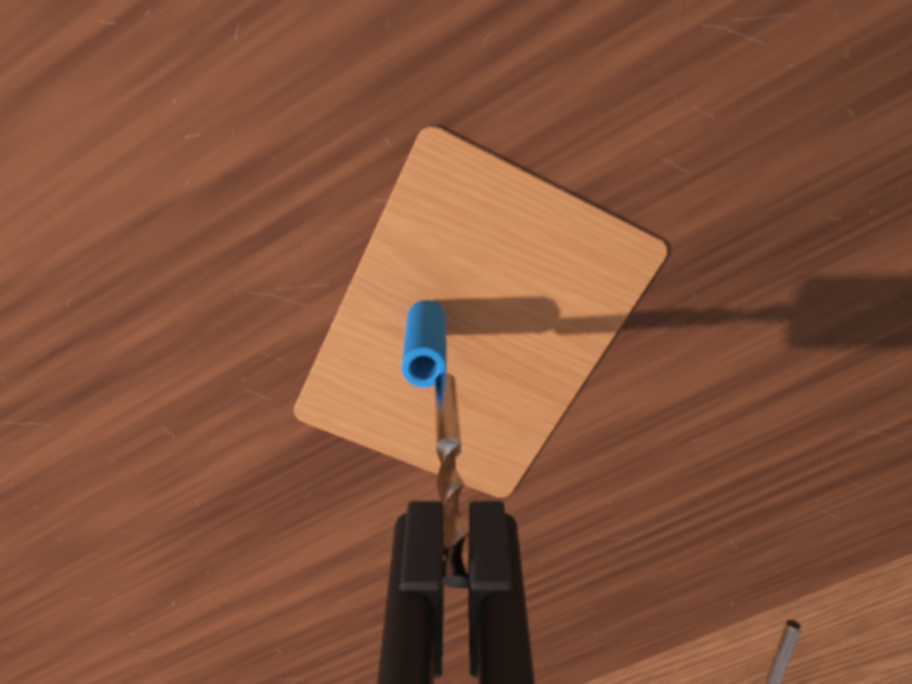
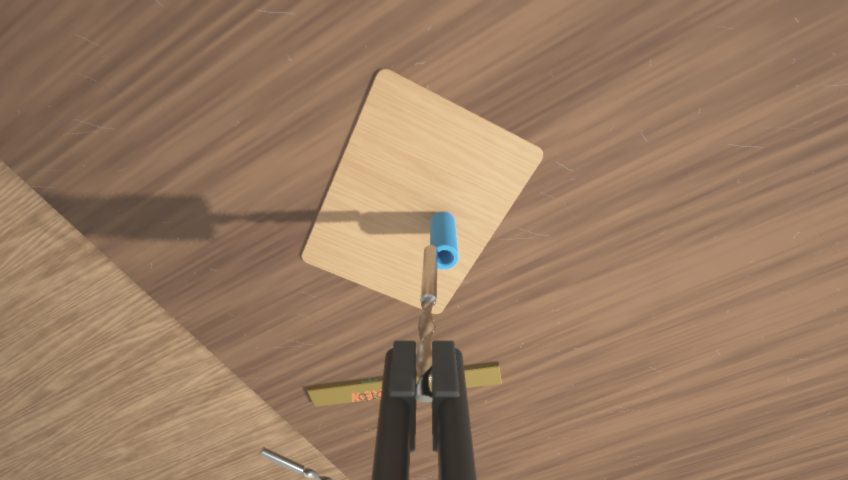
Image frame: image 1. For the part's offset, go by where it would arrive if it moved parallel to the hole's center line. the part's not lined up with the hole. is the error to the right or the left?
to the right
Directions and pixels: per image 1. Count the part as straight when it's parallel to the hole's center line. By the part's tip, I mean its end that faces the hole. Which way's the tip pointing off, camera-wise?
Away from the camera.
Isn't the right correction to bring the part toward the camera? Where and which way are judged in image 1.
Yes
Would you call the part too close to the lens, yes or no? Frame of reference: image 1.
No
